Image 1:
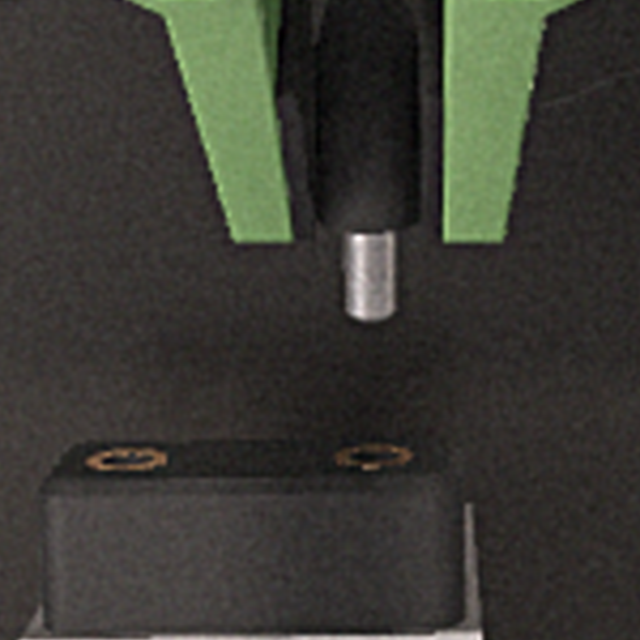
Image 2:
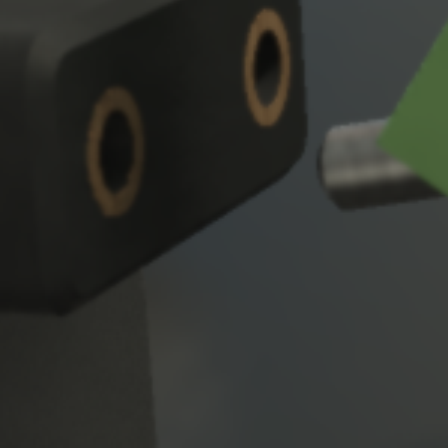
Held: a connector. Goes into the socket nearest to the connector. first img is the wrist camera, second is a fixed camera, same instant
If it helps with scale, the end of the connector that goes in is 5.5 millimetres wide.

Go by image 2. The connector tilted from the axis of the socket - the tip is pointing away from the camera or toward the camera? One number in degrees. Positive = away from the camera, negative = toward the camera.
+3
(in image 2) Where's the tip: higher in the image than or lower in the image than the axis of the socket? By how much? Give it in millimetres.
1.0 mm lower
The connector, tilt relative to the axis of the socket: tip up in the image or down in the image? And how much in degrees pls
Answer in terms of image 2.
9° down
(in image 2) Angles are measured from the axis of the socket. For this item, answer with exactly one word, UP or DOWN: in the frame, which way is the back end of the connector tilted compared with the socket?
UP
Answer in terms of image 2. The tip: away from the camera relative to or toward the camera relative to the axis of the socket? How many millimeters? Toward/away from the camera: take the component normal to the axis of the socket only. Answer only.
0.3 mm away
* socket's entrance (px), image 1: (374, 456)
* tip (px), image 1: (370, 316)
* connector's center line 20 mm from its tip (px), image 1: (368, 137)
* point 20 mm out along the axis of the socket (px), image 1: (370, 275)
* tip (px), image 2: (329, 170)
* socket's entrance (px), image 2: (115, 151)
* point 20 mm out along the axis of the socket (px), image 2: (395, 156)
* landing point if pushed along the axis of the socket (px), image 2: (117, 166)
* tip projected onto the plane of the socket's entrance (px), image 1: (373, 453)
